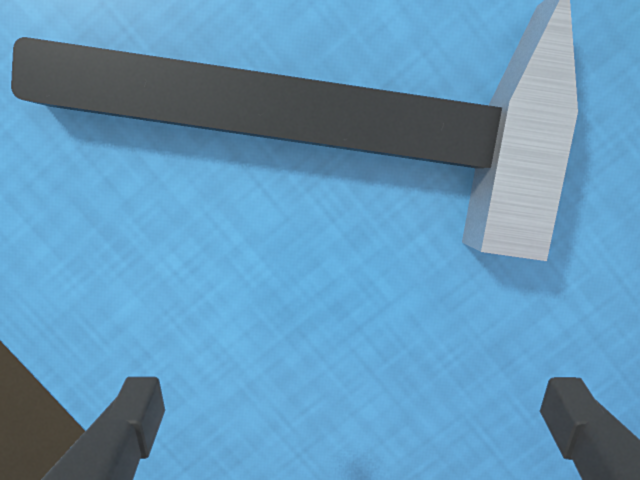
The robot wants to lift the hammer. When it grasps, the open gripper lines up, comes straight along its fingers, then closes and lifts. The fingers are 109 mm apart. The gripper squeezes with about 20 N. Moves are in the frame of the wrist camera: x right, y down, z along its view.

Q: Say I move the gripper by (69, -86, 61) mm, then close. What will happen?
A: It's held firmly, and lifts cleanly.
